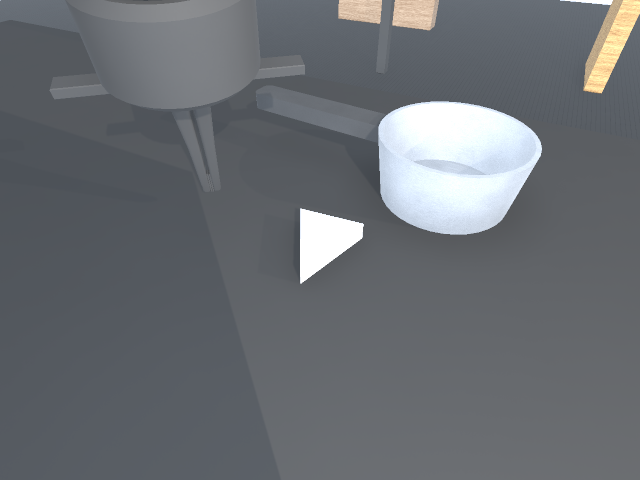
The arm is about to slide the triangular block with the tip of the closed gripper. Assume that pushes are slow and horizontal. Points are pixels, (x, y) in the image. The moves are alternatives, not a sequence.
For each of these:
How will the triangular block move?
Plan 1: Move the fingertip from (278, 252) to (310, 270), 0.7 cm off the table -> It slides, and turns counterclockwise by about 20° (seen from above).
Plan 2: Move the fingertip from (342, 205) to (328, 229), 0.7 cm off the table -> It slides along with almost no turn.
